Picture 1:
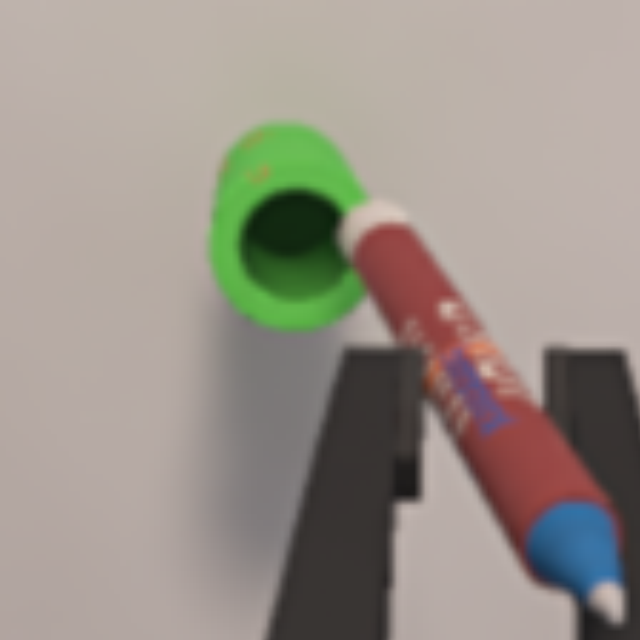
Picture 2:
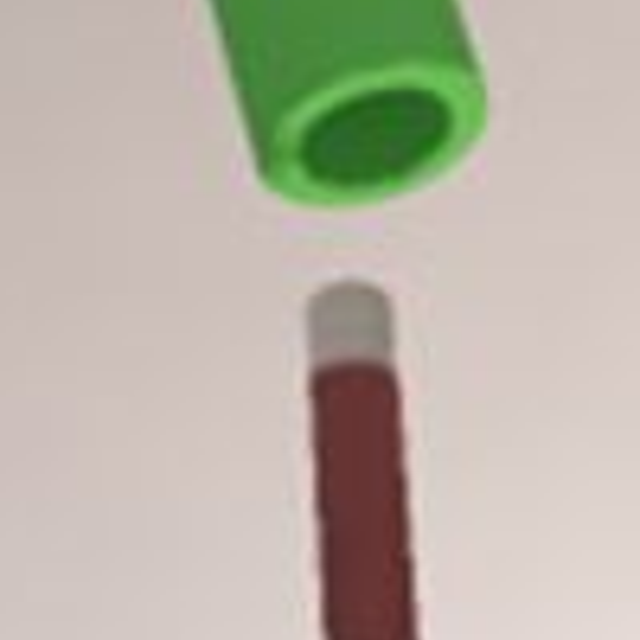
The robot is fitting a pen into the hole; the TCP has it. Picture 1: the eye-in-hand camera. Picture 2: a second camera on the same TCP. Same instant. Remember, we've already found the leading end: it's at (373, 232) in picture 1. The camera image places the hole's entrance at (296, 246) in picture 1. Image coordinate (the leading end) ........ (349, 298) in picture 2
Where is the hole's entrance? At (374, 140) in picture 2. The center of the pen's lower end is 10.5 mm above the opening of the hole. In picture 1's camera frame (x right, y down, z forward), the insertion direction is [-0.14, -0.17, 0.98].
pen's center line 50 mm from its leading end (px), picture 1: (477, 396)
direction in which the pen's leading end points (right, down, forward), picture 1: [-0.25, -0.33, 0.91]
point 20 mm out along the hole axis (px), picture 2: (433, 335)
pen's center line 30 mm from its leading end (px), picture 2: (368, 598)
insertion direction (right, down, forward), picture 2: [-0.26, -0.93, 0.28]
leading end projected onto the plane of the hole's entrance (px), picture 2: (320, 200)
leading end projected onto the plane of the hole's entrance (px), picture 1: (367, 220)
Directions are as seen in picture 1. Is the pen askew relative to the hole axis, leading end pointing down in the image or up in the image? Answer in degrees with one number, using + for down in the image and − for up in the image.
-10.0
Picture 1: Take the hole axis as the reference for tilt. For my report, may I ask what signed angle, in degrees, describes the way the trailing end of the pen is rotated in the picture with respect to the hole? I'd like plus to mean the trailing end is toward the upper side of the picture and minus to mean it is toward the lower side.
-10.0°
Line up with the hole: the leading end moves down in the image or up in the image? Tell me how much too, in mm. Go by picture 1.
down, 3.1 mm
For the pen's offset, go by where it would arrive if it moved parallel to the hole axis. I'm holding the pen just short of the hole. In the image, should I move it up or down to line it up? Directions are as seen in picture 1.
down
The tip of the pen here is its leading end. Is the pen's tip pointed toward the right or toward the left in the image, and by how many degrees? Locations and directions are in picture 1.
Toward the left, 6.7°
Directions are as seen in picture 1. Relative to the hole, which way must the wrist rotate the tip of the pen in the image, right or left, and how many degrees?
Right, 6.7 degrees
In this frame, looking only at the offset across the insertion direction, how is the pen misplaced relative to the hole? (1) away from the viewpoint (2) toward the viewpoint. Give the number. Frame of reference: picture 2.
1
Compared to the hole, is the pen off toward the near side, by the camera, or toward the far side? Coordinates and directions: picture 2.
Toward the far side, 6.9 mm.
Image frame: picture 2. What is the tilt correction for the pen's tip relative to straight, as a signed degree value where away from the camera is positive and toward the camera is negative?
-5.6°
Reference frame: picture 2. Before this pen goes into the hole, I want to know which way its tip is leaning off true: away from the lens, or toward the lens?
Away from the lens
